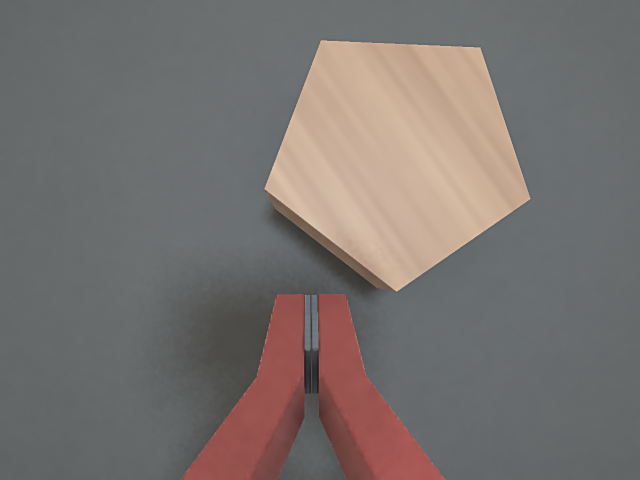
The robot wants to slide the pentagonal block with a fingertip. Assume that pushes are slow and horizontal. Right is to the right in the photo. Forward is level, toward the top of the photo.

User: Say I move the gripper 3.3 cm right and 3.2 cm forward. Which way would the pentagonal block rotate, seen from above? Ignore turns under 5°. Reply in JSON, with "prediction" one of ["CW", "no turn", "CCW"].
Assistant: {"prediction": "CCW"}

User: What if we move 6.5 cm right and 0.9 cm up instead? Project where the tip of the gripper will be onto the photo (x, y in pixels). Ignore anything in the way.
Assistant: [568, 318]
